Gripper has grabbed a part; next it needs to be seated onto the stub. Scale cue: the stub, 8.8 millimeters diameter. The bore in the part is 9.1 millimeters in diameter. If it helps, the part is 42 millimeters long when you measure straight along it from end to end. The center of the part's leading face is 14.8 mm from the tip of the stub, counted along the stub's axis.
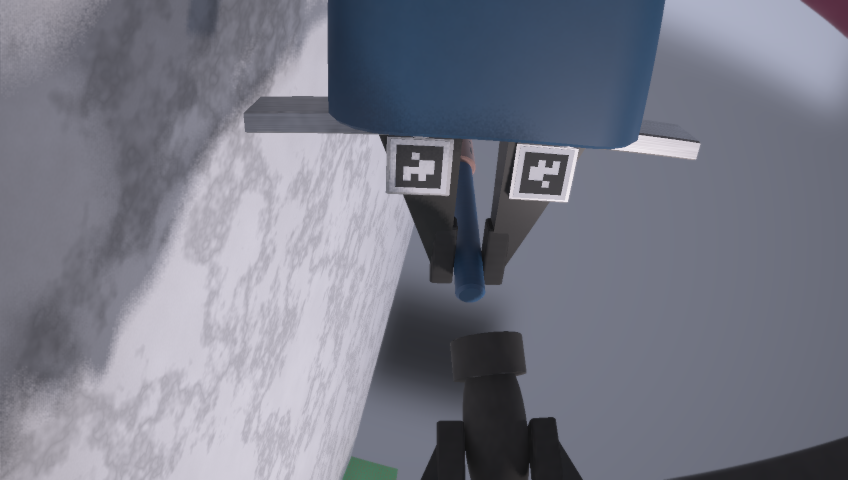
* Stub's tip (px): (470, 295)
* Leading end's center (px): (486, 338)
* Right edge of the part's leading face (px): (521, 334)
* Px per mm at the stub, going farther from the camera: 2.1
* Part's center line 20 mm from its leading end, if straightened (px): (491, 406)
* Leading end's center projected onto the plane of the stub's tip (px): (482, 295)
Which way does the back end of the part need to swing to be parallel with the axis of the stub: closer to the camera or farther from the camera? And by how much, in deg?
22° closer
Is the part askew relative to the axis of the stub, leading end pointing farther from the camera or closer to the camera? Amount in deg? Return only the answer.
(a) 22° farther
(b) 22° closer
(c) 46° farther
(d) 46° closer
b
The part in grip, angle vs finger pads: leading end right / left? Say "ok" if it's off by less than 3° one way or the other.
Left
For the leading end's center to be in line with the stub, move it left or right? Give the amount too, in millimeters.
3.3 mm left
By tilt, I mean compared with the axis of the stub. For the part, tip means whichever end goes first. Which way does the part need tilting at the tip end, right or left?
Right
